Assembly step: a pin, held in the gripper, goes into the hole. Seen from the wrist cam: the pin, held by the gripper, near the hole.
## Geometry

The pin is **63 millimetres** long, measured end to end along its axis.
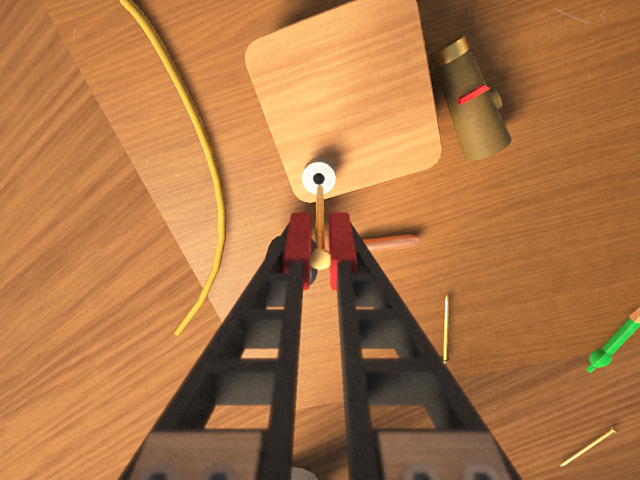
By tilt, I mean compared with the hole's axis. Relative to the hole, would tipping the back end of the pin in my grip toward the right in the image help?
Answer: No
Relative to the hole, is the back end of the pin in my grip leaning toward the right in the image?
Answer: Yes
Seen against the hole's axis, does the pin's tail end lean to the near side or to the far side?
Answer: Far side
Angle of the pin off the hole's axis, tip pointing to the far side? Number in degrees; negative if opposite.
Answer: -2
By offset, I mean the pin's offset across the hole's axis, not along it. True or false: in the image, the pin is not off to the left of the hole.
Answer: True
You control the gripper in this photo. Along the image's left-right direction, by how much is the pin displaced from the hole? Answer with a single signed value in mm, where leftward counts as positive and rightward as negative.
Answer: -0.9 mm
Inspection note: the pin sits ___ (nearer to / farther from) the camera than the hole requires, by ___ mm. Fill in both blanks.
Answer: Farther from, 0.9 mm
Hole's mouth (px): x=318, y=178
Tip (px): x=319, y=184
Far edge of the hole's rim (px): x=318, y=184
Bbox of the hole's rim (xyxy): [312, 172, 324, 184]
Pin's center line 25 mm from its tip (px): x=319, y=207
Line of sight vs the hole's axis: 18°
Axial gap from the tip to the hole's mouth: 5.4 mm
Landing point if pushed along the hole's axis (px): x=320, y=180
